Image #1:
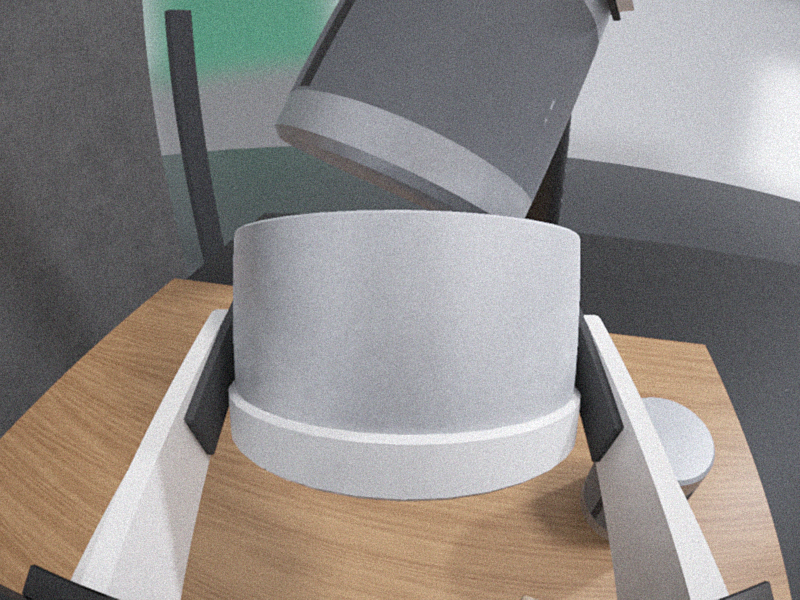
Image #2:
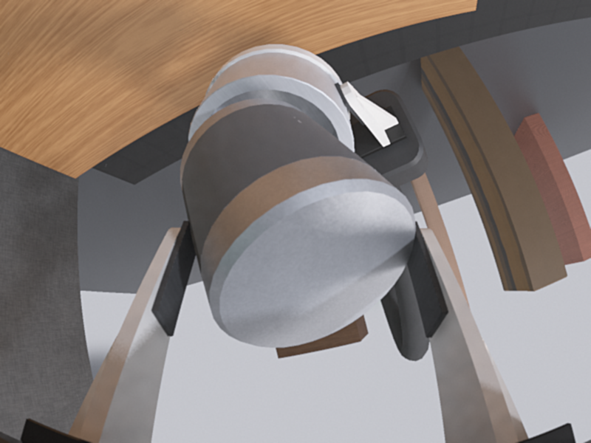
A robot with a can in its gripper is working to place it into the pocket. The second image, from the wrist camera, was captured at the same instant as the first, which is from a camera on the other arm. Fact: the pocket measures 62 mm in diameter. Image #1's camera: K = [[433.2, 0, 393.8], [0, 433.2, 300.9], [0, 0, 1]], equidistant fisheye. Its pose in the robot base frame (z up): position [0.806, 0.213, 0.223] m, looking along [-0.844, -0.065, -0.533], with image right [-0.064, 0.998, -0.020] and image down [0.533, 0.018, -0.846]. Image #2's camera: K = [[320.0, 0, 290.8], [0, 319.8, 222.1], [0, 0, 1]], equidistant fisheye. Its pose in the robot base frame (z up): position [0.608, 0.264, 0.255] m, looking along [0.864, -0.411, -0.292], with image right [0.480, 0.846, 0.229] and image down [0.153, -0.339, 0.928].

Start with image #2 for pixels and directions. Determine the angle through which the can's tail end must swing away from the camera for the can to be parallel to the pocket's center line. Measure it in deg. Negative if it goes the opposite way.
13
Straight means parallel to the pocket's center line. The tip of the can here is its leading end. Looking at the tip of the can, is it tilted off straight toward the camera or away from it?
Away
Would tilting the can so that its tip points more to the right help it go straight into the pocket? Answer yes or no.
yes
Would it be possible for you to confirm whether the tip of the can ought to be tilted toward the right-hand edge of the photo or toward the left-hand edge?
It ought to be tilted toward the right-hand edge.
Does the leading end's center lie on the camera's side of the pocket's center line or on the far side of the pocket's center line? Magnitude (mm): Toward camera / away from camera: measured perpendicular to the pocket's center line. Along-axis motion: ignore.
0.1 mm to the camera's side
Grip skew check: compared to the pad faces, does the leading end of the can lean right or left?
left
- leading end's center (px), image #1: (392, 187)
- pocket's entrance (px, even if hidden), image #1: (407, 238)
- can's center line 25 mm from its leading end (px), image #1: (436, 94)
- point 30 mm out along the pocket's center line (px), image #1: (408, 111)
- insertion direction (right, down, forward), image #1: [-0.01, 1.00, 0.04]
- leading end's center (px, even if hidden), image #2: (254, 168)
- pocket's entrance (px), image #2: (269, 154)
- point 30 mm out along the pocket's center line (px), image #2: (262, 200)
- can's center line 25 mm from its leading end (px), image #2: (274, 201)
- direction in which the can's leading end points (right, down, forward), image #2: [-0.38, -0.59, 0.72]
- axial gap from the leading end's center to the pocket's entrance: 12.3 mm
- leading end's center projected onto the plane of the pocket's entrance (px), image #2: (257, 151)
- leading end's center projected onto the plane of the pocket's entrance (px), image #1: (391, 239)
